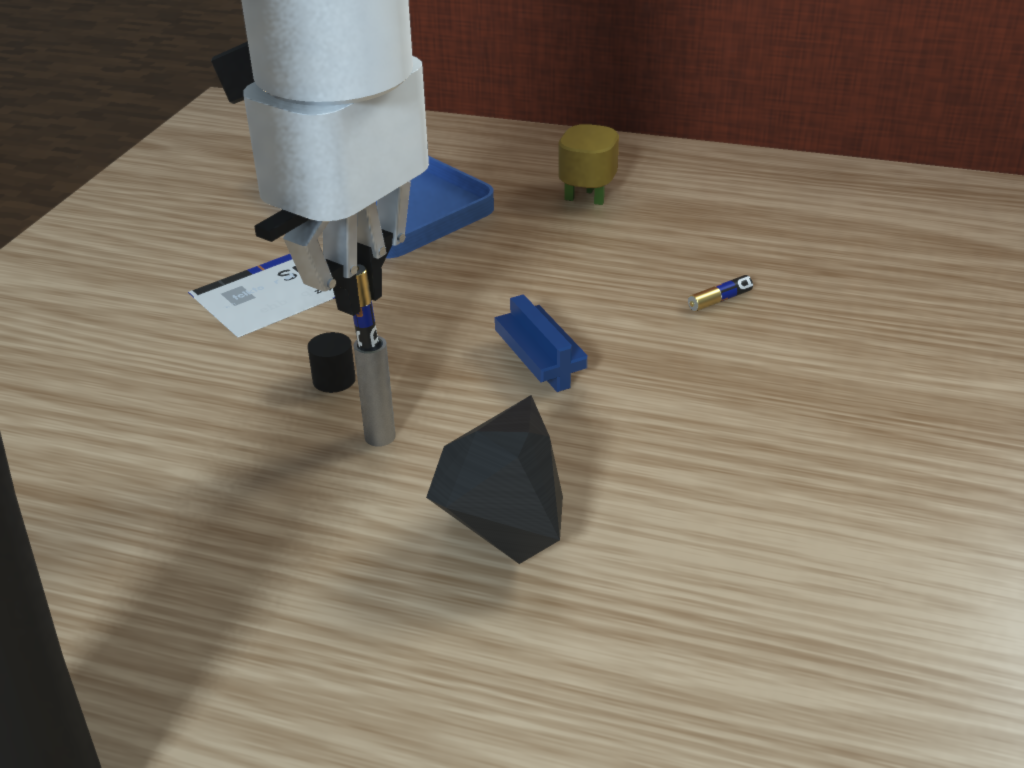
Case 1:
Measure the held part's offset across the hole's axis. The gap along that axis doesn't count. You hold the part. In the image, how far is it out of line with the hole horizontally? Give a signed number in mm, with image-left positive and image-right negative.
+0.9 mm
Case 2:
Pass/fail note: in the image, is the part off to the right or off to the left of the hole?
Off to the left
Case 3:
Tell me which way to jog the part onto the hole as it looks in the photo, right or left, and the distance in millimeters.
Right, 0.9 millimeters
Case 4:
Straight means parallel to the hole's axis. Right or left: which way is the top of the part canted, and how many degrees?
Left, 3 degrees
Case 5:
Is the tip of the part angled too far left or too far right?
Too far right
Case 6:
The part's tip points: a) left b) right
b
